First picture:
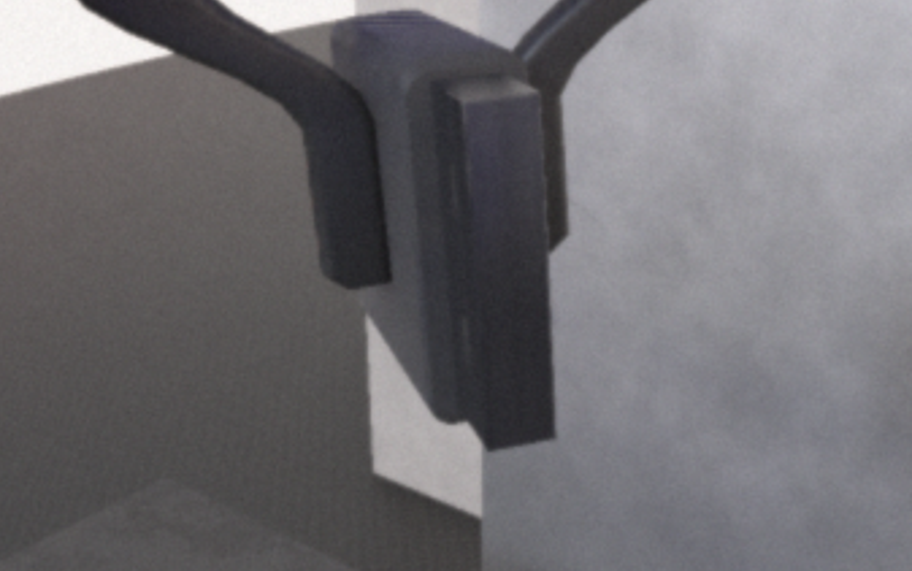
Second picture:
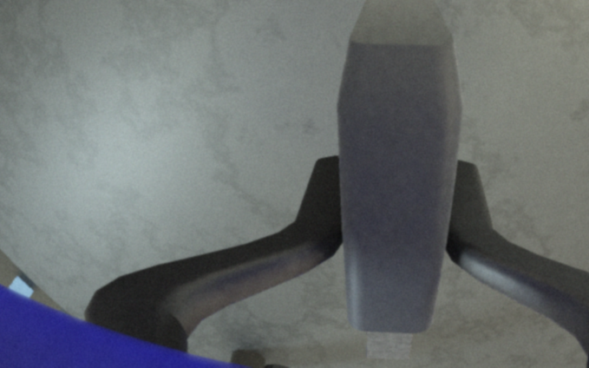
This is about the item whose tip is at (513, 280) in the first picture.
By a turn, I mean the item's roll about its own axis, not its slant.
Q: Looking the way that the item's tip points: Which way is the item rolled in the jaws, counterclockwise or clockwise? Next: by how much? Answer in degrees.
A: Counterclockwise, 0.6°

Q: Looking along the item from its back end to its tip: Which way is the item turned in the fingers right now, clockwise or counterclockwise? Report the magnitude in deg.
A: Counterclockwise, 0.6°

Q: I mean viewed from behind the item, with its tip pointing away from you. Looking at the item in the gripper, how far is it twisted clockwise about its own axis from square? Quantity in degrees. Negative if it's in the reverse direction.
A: -0.6
